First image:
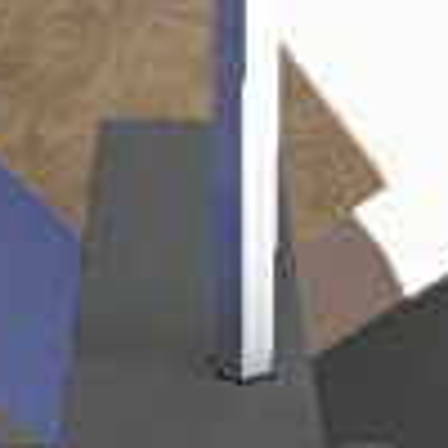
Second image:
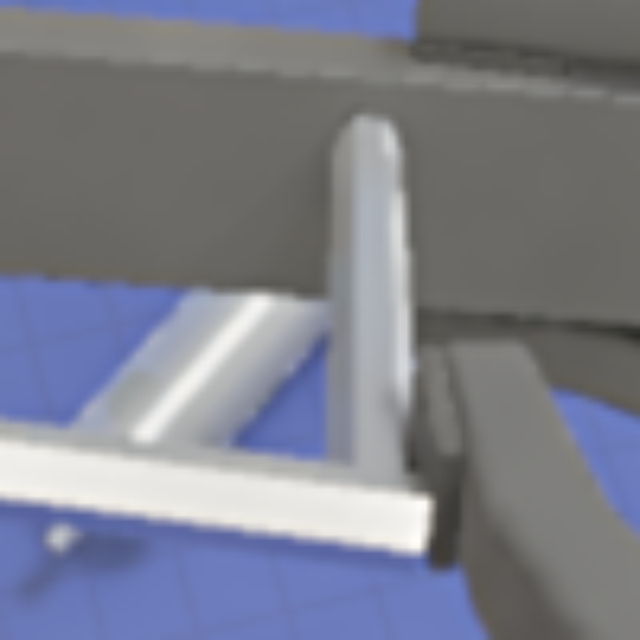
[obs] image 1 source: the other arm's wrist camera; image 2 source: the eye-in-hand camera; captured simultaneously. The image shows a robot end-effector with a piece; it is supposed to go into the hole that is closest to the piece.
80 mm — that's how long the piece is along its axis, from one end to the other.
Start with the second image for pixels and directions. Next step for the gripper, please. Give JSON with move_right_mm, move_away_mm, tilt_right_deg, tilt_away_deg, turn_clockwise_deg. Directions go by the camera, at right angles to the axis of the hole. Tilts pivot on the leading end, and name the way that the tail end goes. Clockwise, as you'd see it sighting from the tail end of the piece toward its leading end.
{"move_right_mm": 0.0, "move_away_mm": 0.0, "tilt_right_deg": 1, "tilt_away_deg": 0, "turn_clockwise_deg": -3}
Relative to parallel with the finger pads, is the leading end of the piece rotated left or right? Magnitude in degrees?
Right, 4.0°
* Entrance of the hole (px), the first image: [243, 367]
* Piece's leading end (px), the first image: [243, 365]
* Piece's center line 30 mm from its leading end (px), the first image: [246, 61]
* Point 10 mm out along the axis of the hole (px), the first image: [245, 275]
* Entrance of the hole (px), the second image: [366, 142]
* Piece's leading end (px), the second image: [366, 142]
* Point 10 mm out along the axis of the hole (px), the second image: [368, 175]
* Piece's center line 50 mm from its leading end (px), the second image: [369, 348]
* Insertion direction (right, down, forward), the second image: [0.03, -0.41, 0.91]
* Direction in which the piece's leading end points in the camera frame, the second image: [0.04, -0.42, 0.91]
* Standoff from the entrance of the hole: 0.2 mm
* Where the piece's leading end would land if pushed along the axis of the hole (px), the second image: [366, 142]
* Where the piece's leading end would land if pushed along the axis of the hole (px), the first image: [243, 367]
